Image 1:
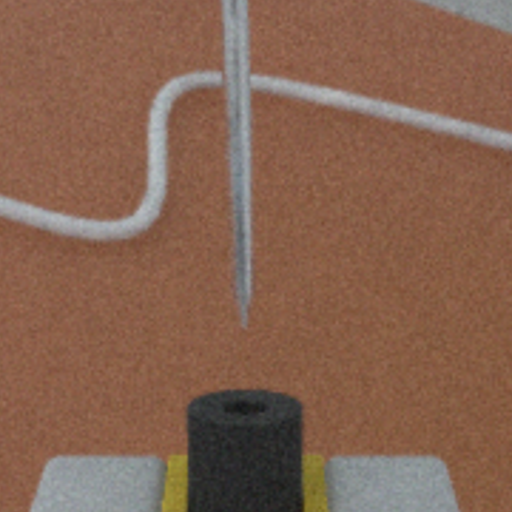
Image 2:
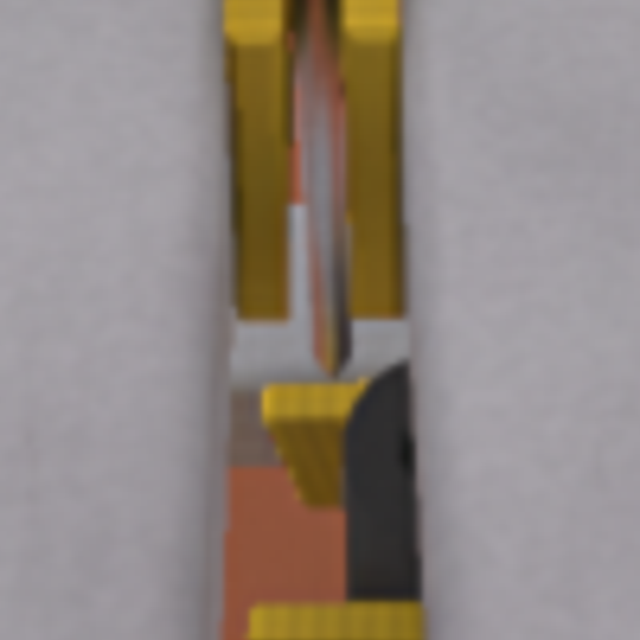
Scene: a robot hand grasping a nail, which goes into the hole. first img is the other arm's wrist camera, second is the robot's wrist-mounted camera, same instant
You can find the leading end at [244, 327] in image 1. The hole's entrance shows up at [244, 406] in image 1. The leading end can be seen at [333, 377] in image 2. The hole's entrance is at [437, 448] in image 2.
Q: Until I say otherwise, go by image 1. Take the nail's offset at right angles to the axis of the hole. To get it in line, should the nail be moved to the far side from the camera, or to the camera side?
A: To the far side from the camera, 6.1 mm.
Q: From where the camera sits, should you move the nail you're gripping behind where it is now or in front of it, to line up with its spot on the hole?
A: Behind
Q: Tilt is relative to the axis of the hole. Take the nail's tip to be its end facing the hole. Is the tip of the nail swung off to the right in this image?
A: Yes.
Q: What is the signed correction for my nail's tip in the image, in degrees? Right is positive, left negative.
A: -2°
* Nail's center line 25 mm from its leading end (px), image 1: [235, 52]
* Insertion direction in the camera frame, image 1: [0.00, 0.98, 0.19]
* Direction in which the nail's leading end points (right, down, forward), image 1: [0.03, 0.98, 0.20]
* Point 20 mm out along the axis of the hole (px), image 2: [442, 298]
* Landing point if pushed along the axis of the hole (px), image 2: [336, 445]
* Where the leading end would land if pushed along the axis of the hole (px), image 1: [244, 427]
